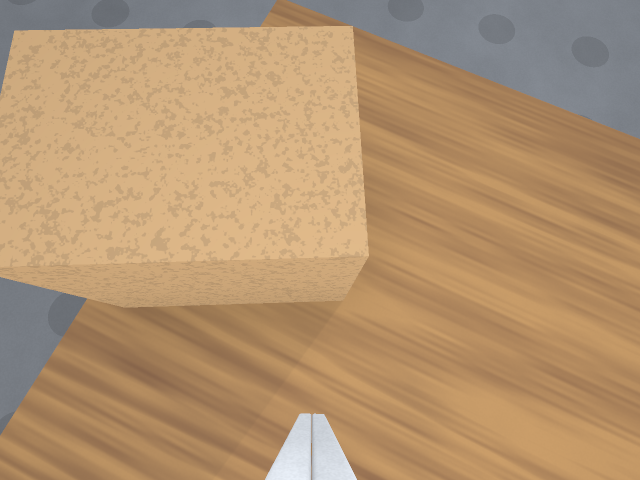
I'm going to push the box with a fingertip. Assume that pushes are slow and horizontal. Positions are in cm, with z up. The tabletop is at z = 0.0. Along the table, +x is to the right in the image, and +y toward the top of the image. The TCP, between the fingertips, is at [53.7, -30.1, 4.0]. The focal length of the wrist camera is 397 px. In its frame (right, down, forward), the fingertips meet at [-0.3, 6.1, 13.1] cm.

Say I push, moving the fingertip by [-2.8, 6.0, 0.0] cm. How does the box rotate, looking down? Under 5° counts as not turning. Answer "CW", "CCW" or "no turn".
no turn

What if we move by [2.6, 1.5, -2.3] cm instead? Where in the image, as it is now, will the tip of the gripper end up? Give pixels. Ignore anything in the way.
[378, 374]
